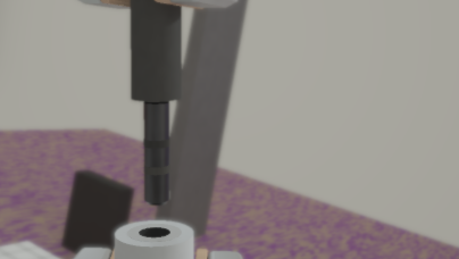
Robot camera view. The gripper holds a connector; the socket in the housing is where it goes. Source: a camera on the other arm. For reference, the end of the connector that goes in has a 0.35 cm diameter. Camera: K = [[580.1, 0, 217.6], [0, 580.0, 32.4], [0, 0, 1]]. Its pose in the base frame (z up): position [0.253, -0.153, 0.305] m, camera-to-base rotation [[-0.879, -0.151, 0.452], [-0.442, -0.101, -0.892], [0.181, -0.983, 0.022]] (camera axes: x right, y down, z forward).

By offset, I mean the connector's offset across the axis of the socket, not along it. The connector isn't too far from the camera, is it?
No, it isn't.
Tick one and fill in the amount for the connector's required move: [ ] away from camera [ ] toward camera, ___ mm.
Away from camera, 1 mm
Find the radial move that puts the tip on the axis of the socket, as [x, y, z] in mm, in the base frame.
[0.8, -0.8, 0.0]
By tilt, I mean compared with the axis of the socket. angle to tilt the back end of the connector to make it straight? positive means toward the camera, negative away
-2°
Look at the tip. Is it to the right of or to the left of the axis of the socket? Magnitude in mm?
0 mm
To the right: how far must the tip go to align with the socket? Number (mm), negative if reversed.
0
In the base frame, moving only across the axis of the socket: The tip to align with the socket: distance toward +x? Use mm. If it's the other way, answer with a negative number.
+1
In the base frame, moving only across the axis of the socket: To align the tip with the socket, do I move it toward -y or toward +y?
-y
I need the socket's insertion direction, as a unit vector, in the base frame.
[-0.14, -0.09, -0.99]
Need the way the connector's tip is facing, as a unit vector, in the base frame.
[-0.14, -0.12, -0.98]
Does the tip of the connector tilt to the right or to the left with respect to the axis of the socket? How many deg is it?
1° right
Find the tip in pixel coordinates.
(157, 202)
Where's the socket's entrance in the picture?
(154, 232)
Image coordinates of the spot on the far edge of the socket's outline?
(154, 227)
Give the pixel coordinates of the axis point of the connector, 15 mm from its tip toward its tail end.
(156, 90)
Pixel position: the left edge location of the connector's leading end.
(147, 203)
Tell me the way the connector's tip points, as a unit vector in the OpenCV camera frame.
[0.00, 1.00, 0.02]
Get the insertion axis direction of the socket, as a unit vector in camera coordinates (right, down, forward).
[-0.02, 1.00, -0.01]
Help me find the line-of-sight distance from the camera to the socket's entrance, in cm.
8.3 cm
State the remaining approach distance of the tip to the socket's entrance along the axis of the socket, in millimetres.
4 mm
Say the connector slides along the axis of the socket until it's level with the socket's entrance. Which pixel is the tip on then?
(156, 235)
